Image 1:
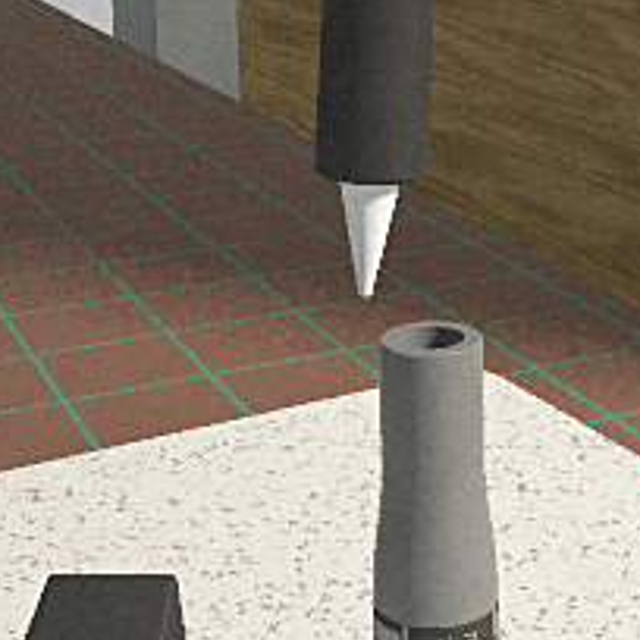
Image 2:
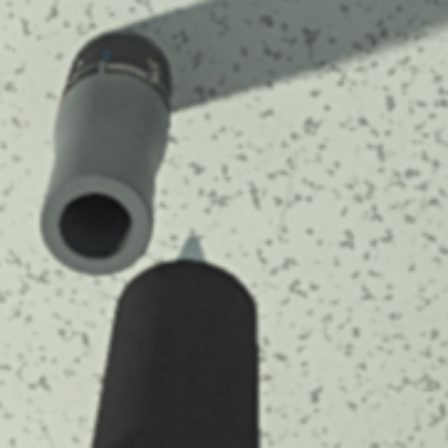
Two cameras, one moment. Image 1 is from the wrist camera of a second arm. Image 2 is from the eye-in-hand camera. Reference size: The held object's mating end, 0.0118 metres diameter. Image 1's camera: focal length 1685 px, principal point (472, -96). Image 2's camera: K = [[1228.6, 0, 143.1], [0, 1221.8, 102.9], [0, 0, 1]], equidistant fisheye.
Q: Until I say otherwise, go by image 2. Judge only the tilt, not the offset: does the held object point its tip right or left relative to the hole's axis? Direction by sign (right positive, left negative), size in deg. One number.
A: 2
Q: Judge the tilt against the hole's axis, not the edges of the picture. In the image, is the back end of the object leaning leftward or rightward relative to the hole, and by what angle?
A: Leftward, 2°
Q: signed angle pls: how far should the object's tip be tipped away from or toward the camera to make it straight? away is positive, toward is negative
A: +4°
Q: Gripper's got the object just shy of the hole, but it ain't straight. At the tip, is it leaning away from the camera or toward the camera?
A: Toward
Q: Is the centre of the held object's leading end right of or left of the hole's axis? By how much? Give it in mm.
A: 16.1 mm right
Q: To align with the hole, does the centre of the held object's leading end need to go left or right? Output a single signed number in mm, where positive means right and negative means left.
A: -16.1
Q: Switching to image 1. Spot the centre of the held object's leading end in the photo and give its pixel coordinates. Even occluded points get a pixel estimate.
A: (364, 294)
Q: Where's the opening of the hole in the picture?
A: (430, 337)
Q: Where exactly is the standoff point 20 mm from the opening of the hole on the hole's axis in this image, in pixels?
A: (428, 230)
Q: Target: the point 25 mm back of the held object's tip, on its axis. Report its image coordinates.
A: (370, 164)
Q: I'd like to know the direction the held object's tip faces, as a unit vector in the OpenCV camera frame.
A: [-0.05, 1.00, 0.05]
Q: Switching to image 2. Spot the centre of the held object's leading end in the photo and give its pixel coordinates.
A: (192, 242)
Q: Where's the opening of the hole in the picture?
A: (95, 226)
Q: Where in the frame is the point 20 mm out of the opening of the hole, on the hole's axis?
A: (86, 281)
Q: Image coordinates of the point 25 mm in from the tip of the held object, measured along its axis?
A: (186, 324)
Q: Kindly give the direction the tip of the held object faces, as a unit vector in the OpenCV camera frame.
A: [0.07, -0.38, 0.92]
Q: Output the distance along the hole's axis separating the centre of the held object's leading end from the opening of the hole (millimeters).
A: 5.2
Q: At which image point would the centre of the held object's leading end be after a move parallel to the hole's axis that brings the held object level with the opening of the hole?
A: (192, 228)
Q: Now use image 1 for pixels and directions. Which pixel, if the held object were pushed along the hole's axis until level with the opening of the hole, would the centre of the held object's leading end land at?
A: (365, 321)
